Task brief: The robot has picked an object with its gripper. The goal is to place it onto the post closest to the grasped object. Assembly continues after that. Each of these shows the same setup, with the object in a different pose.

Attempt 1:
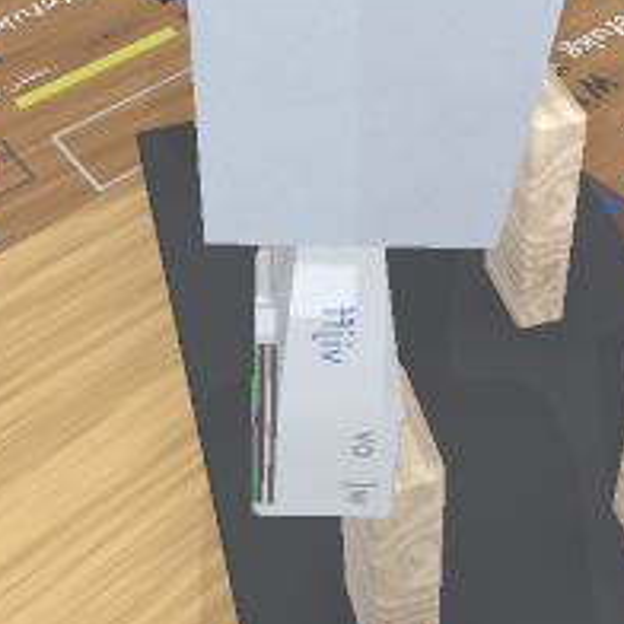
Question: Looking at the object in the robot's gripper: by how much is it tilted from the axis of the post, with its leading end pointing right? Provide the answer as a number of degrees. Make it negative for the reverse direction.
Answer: -5
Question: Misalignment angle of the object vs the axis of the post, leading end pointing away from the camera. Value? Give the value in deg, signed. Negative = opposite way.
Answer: -2
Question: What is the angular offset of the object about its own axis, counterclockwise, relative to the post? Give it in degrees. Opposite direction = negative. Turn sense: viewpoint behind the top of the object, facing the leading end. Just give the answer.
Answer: -13
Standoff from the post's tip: 8.6 mm

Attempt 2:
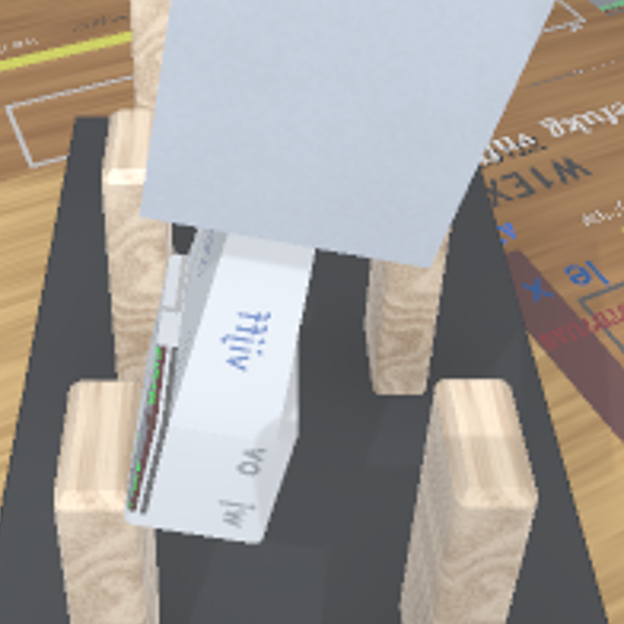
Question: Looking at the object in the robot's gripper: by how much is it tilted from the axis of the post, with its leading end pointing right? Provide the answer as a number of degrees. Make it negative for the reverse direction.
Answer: -11
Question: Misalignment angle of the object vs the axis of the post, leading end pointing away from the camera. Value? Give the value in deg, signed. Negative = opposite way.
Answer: -1
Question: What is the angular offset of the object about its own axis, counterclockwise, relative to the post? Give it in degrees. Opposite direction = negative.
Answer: -3
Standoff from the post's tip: 2.4 mm

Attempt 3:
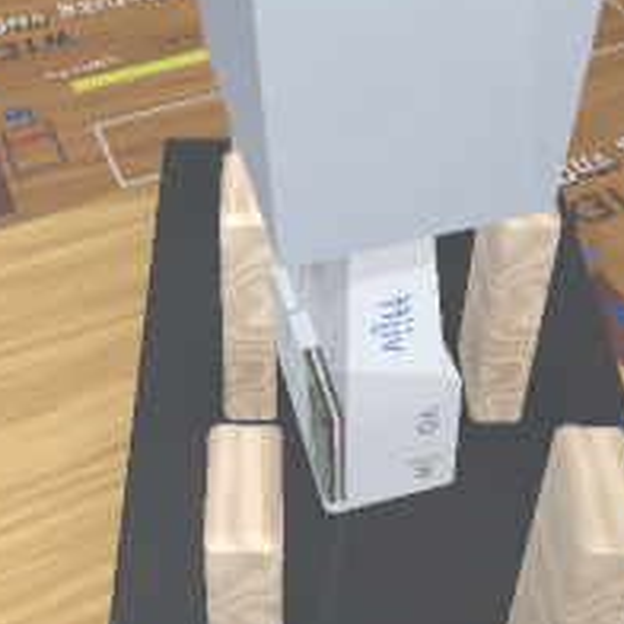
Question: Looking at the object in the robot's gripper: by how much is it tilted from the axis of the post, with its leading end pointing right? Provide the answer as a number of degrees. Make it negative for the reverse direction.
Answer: 3
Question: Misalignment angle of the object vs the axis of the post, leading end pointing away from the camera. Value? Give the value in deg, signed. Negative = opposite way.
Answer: 1
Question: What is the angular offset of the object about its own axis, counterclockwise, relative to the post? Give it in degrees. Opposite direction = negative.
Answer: 14
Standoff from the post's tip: 15.7 mm

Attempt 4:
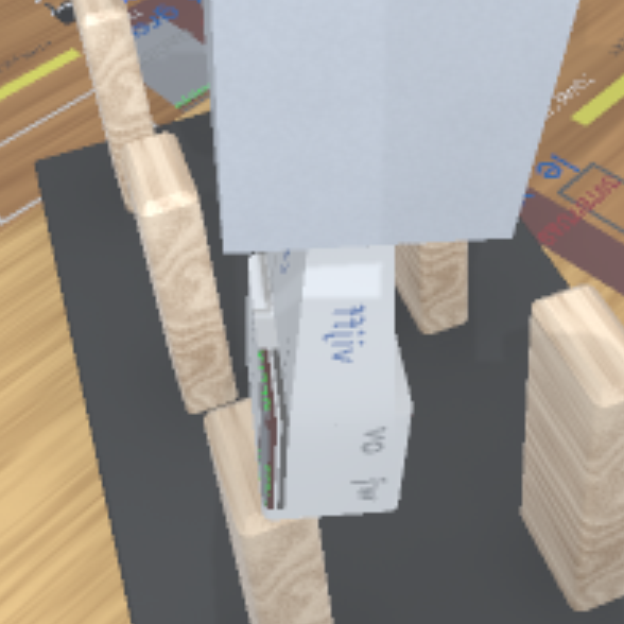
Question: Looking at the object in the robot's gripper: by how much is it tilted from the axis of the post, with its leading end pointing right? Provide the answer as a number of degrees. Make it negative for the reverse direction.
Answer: -7
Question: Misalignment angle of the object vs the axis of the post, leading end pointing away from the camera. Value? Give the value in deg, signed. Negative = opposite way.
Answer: -1
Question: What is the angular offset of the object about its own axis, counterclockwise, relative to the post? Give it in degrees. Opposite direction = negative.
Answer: -12
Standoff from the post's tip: 4.3 mm

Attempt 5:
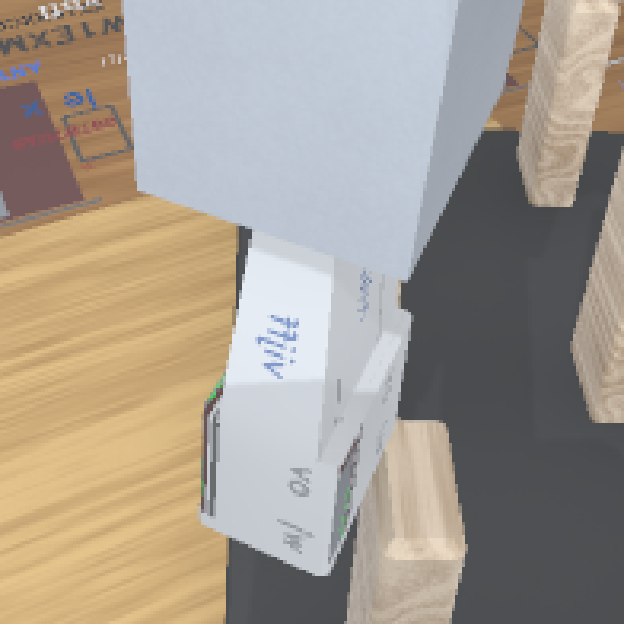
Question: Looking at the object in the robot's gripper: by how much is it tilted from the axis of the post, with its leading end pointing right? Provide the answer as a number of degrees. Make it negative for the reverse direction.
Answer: -1
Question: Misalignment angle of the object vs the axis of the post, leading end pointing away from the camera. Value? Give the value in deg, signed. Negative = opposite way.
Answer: -5
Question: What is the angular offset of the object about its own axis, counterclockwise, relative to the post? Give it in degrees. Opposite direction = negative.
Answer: -25
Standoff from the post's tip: 1.6 mm

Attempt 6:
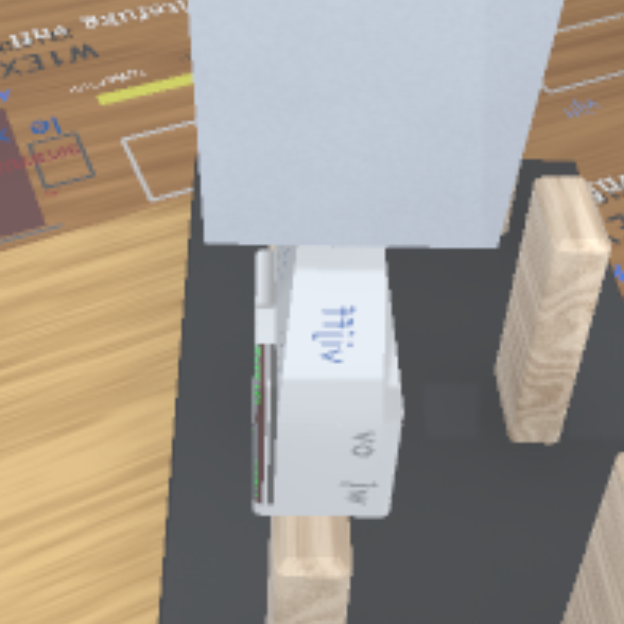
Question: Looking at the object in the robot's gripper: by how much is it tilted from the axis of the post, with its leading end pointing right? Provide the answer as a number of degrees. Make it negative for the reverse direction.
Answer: 0
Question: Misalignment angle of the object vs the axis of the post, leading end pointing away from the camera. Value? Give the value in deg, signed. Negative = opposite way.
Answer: 0
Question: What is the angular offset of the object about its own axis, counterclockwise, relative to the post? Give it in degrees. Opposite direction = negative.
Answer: 0
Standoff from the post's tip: 19.5 mm

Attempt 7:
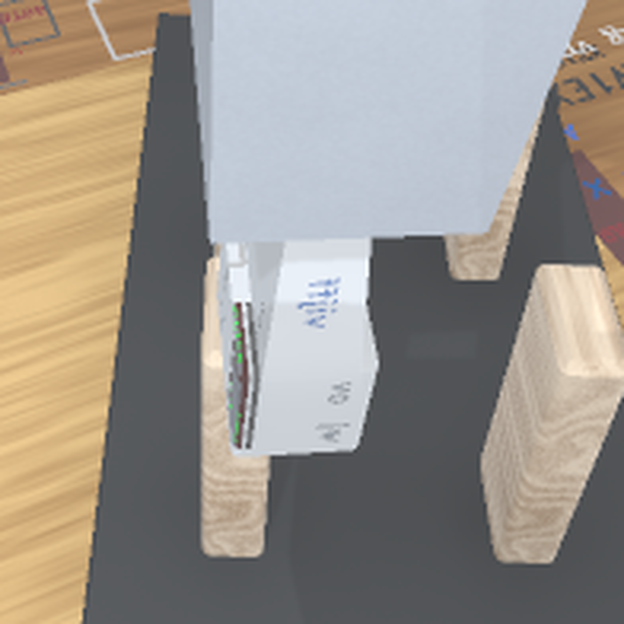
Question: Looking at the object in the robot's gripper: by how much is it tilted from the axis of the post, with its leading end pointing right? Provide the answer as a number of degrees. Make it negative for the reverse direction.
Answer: -2
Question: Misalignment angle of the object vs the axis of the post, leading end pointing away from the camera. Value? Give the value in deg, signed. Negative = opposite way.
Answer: 2
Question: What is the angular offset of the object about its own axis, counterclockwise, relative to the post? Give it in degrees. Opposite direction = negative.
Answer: 6
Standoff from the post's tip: 1.1 mm

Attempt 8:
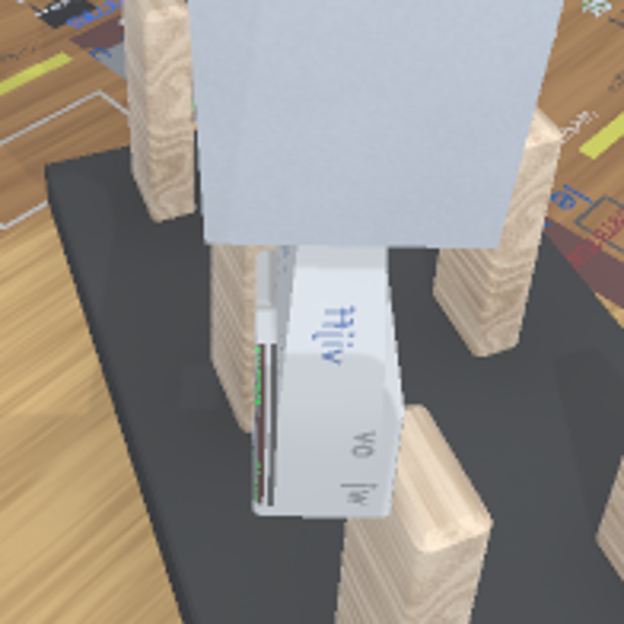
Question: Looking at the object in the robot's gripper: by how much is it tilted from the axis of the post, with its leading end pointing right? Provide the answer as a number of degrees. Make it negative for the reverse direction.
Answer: 0
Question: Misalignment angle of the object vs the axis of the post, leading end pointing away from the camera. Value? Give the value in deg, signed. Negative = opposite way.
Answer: 0
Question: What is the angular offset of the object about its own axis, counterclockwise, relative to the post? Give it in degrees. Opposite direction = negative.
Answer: -21
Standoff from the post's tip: 0.1 mm
